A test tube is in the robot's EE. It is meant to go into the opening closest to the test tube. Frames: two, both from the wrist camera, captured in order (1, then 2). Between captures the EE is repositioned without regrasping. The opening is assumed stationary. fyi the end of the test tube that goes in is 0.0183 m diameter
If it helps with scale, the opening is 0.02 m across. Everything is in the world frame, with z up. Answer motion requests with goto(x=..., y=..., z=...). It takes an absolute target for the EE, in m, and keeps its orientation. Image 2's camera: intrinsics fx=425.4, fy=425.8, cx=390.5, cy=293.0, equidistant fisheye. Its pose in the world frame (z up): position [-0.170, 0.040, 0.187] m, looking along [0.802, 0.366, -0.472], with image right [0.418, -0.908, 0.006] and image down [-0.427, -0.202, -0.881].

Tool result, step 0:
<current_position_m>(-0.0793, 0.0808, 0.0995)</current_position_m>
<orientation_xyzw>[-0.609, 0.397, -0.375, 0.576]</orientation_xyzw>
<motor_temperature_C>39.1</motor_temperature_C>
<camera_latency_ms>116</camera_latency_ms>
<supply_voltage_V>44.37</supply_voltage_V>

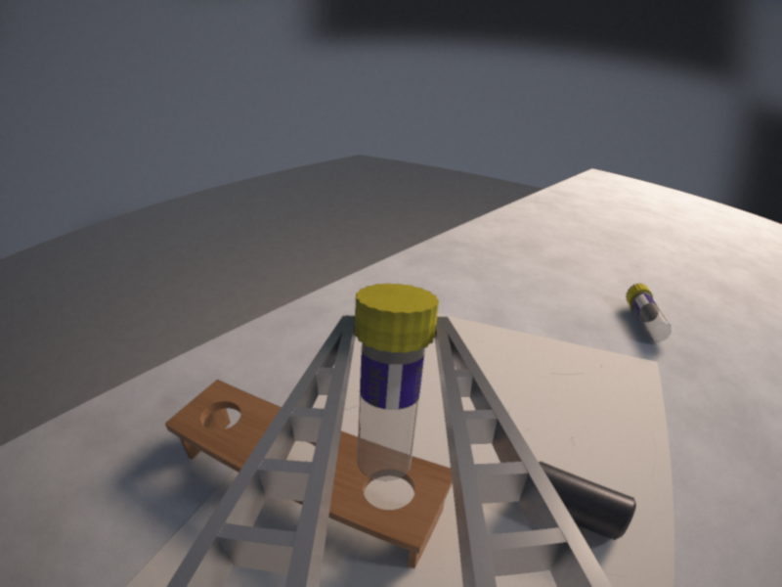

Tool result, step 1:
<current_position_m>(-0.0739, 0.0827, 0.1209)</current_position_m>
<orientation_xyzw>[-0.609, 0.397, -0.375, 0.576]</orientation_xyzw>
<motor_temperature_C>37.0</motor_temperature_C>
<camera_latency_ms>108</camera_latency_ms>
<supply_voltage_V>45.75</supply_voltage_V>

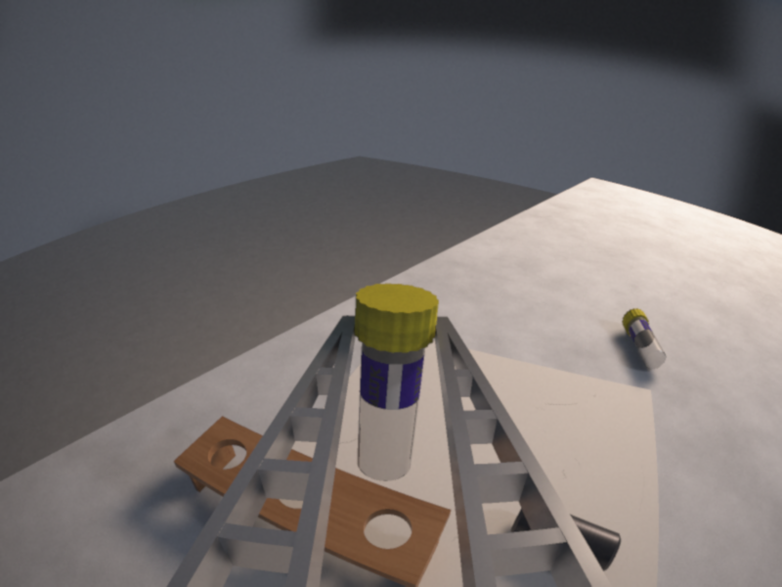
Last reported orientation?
[-0.609, 0.397, -0.375, 0.576]
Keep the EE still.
goto(x=-0.0739, y=0.0827, z=0.1209)
